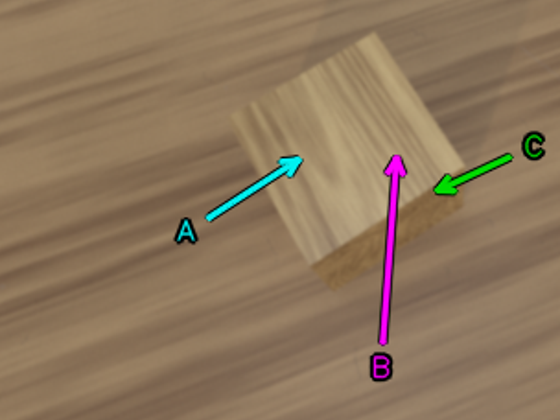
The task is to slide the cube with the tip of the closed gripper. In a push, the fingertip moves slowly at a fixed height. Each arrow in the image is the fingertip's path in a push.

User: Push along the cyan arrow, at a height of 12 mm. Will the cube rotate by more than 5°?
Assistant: Yes.
